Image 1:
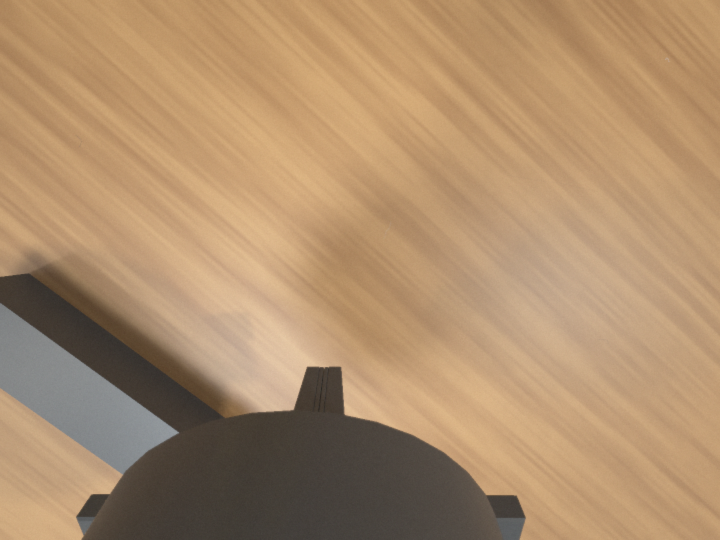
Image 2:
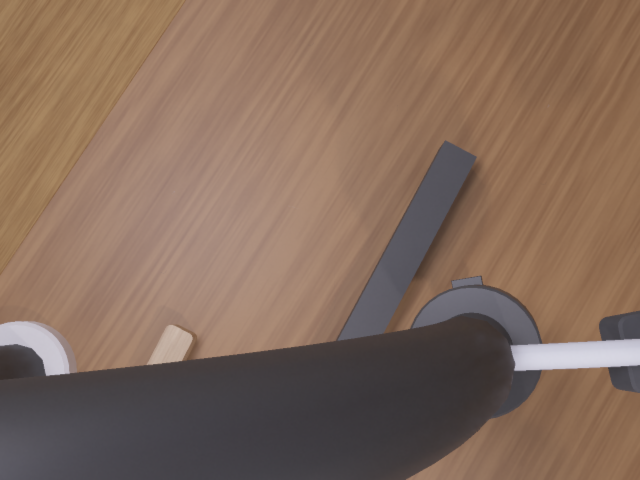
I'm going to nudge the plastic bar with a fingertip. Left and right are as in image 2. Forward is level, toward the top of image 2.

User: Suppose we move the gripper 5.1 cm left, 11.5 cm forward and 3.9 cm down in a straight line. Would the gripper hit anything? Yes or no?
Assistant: Yes
